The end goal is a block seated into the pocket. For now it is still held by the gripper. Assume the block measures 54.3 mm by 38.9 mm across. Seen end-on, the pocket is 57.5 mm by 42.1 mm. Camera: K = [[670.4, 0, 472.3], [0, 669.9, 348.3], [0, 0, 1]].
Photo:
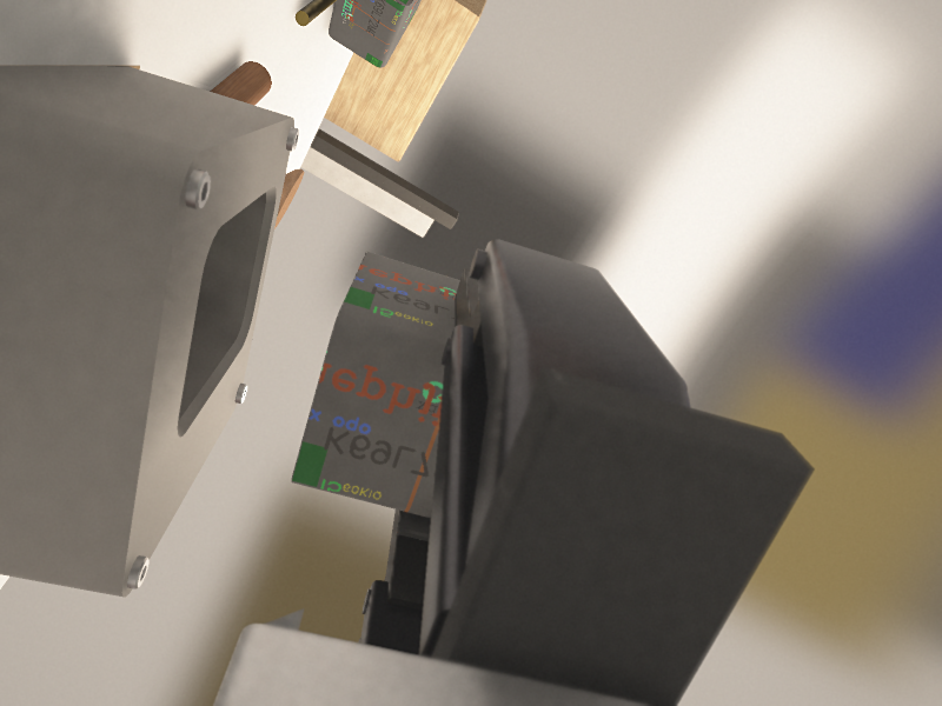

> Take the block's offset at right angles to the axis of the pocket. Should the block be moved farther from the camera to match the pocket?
Yes
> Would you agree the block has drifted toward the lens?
Yes
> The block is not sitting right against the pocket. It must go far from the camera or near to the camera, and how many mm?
Far from the camera, by 5.6 mm.
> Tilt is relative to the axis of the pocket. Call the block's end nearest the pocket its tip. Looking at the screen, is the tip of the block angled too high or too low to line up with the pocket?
Too high
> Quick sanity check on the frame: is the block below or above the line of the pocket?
Below
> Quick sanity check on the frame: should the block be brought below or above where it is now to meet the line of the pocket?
Above
